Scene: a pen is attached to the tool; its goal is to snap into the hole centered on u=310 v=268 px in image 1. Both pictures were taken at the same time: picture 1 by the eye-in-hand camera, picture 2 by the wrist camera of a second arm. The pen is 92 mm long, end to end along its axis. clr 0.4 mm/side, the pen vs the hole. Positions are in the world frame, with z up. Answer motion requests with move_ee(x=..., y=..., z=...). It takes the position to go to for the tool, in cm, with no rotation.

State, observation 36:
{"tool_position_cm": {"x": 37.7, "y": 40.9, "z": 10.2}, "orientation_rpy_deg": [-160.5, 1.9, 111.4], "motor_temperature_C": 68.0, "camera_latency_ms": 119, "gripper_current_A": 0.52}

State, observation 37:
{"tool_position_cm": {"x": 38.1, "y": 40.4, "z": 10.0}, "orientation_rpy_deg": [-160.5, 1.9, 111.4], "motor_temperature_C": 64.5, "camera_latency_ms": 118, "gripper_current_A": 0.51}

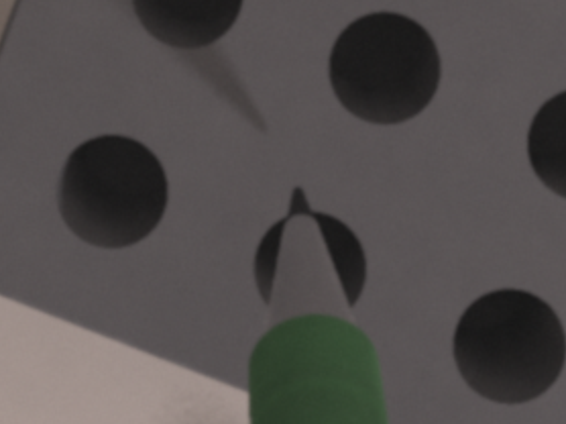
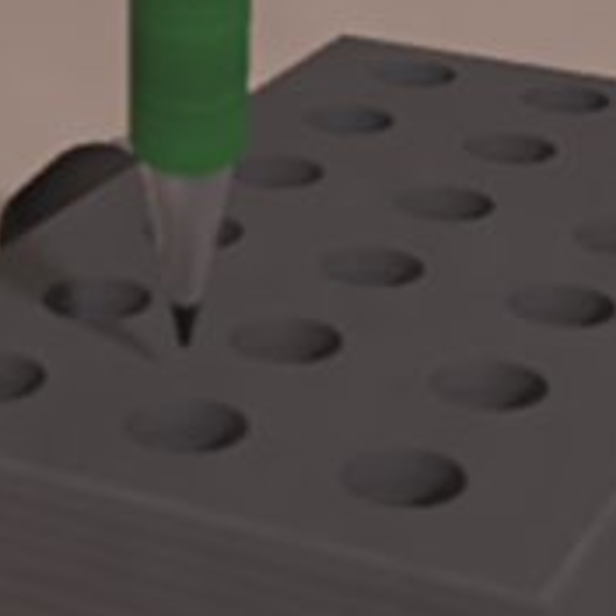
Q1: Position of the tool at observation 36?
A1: {"x": 37.7, "y": 40.9, "z": 10.2}
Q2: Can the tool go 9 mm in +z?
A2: move_ee(x=38.1, y=40.4, z=10.9)
